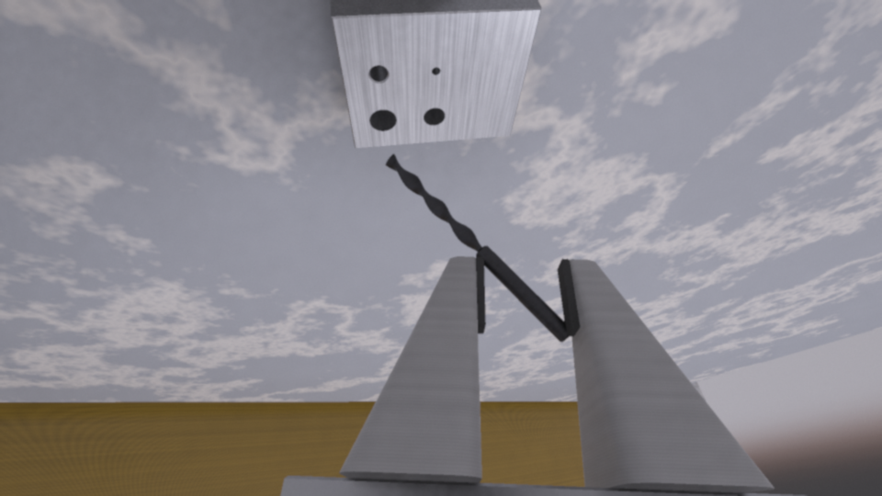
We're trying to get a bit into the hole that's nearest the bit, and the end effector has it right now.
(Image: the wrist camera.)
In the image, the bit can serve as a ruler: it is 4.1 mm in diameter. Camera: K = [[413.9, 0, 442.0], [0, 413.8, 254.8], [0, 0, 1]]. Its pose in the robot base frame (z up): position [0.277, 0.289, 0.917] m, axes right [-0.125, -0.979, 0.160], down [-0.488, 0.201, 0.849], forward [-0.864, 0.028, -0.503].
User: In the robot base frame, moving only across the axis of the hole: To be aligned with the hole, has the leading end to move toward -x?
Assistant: yes
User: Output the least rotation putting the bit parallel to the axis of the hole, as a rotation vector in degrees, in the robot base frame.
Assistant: [-32, 12, 0]
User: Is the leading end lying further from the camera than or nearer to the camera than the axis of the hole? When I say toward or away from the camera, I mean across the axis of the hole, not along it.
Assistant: nearer
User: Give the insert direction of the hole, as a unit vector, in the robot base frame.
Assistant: [0.00, 0.00, -1.00]
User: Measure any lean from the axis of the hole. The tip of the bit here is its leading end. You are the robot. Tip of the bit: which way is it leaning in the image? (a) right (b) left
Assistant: b
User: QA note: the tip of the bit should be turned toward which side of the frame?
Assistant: Right
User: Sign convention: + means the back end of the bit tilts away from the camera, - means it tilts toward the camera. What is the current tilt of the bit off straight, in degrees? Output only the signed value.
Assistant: +9
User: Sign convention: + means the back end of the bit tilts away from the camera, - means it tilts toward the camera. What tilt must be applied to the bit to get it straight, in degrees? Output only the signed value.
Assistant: -9
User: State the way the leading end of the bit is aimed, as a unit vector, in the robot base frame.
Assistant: [0.20, 0.52, -0.83]
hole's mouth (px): x=378, y=74
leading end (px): x=390, y=159
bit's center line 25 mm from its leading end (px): x=452, y=222
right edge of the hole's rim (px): x=387, y=73
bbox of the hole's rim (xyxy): [369, 66, 387, 82]
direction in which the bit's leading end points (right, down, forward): [-0.67, -0.70, 0.25]
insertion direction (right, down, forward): [-0.16, -0.85, 0.50]
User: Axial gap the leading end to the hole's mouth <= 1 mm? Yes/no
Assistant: no
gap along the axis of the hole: 39.1 mm
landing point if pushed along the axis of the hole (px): x=378, y=69
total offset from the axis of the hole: 1.9 mm
